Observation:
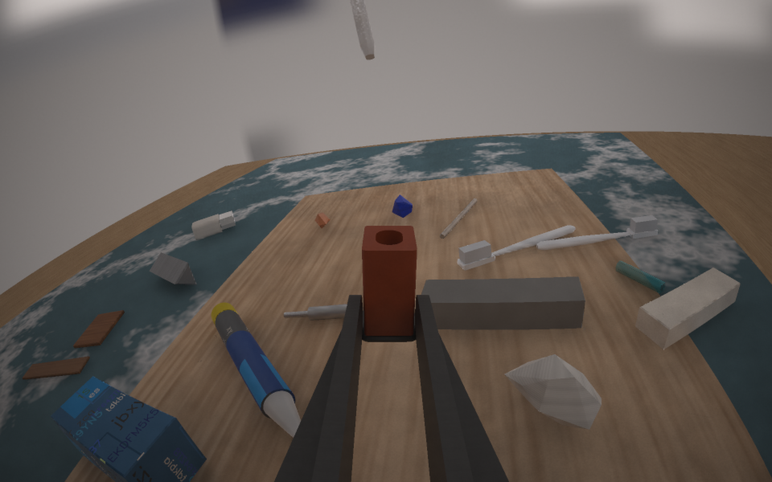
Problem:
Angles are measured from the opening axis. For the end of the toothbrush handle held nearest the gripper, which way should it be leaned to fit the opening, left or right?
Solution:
right

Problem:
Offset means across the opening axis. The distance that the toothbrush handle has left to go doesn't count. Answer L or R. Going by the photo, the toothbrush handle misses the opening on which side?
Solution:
L

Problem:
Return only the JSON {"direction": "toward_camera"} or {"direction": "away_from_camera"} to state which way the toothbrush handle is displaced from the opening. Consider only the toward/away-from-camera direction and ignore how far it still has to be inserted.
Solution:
{"direction": "away_from_camera"}

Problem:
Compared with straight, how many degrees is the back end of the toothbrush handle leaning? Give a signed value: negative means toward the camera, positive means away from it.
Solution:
+17°

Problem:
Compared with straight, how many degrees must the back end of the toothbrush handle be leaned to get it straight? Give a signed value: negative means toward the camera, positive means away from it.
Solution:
-17°
